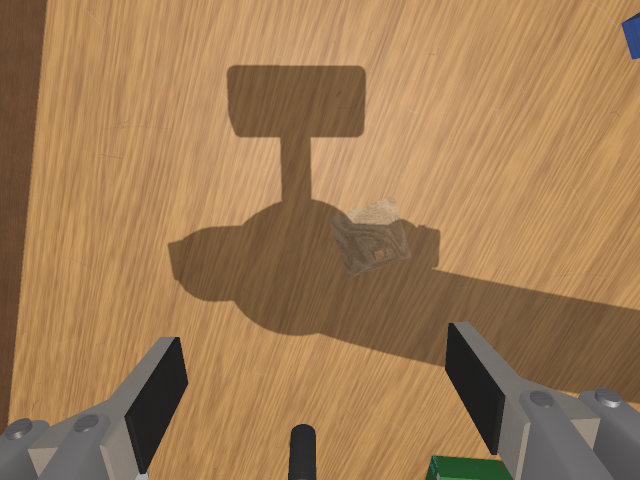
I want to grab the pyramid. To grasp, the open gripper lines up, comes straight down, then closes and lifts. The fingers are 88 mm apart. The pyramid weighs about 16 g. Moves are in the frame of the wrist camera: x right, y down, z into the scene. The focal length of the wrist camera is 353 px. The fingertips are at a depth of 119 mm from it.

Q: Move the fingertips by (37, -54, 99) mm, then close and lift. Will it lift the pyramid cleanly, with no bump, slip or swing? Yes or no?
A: No

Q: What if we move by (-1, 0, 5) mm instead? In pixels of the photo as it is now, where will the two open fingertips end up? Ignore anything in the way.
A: (186, 355) and (437, 342)

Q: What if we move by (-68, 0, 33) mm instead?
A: (56, 333) and (261, 323)

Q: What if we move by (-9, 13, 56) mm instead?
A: (208, 347) and (386, 338)

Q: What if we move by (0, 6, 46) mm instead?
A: (222, 340) and (410, 330)
